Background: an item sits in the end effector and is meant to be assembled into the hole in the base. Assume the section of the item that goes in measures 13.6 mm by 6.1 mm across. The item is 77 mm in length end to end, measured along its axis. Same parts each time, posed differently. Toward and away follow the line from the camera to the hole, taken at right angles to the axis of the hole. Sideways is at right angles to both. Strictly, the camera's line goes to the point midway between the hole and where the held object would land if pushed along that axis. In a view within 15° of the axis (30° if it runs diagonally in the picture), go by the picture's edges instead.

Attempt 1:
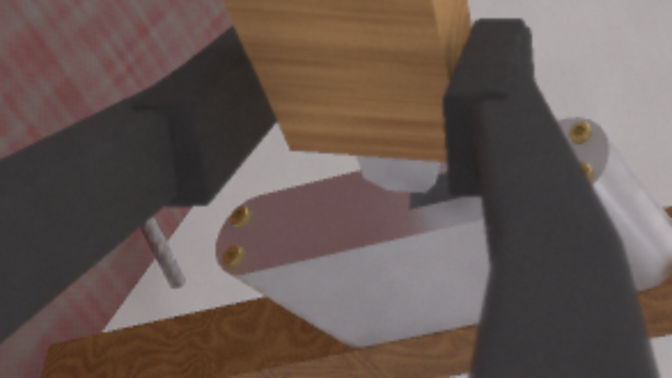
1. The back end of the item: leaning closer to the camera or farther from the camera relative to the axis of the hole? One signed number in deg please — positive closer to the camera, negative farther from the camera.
13.8

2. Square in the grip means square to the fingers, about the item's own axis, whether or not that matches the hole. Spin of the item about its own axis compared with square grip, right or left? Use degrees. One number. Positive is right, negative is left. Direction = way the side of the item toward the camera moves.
-7.3

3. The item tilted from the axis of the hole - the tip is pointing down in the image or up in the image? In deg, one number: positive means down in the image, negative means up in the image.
16.4

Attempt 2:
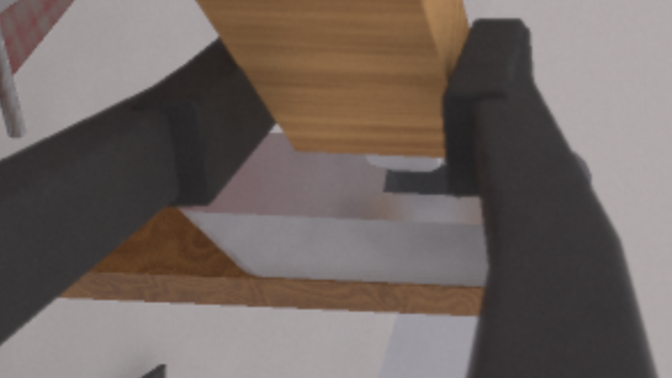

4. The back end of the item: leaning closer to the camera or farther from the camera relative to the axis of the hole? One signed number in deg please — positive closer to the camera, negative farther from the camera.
-0.3

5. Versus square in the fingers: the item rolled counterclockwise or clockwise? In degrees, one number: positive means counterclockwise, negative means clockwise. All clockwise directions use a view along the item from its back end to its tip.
-5.1

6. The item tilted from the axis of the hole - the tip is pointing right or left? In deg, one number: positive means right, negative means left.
-0.3
